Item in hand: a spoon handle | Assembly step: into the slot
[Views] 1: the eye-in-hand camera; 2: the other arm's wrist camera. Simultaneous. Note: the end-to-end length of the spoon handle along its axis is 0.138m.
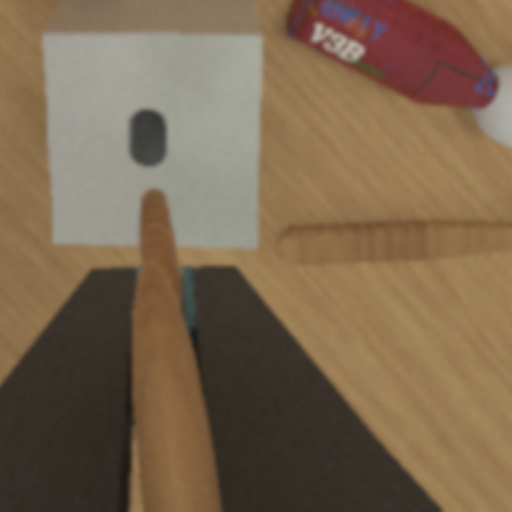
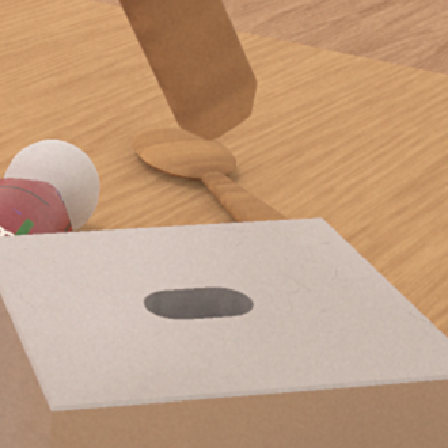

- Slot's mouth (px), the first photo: (147, 138)
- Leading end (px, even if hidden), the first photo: (156, 216)
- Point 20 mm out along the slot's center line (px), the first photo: (141, 182)
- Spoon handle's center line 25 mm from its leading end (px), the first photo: (158, 236)
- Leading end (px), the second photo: (227, 125)
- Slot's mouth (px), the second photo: (198, 303)
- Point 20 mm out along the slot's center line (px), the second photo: (211, 189)
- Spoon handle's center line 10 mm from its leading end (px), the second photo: (202, 70)
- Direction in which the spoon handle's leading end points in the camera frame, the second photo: [0.48, 0.76, 0.45]
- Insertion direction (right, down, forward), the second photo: [-0.02, 0.87, 0.50]
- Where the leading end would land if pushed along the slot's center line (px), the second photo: (207, 290)
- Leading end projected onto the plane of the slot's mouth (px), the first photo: (162, 148)
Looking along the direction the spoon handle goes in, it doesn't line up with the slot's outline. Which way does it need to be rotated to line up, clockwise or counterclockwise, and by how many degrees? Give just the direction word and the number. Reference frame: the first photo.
clockwise 10
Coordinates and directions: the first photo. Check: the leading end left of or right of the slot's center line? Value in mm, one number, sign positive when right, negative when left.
4.6
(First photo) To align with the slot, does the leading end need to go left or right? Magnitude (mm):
4.6 mm left
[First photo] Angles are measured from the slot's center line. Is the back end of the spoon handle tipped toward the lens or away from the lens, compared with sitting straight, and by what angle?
Toward the lens, 29°
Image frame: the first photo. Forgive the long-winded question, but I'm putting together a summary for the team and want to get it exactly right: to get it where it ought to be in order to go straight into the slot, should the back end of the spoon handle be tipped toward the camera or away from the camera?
Away
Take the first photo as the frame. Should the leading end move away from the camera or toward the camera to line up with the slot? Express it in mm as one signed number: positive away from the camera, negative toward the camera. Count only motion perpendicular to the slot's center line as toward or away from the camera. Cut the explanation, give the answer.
-2.6
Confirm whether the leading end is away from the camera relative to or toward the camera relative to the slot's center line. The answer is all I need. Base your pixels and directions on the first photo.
Away
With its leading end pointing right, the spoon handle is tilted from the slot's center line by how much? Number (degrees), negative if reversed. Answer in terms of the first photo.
-1
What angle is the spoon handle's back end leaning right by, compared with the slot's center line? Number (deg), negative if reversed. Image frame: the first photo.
1
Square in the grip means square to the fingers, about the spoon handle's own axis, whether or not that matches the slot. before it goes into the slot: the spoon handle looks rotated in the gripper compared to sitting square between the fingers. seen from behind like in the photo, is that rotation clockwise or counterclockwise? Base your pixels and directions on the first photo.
counterclockwise
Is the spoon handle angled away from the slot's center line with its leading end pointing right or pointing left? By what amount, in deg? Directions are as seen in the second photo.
29° right
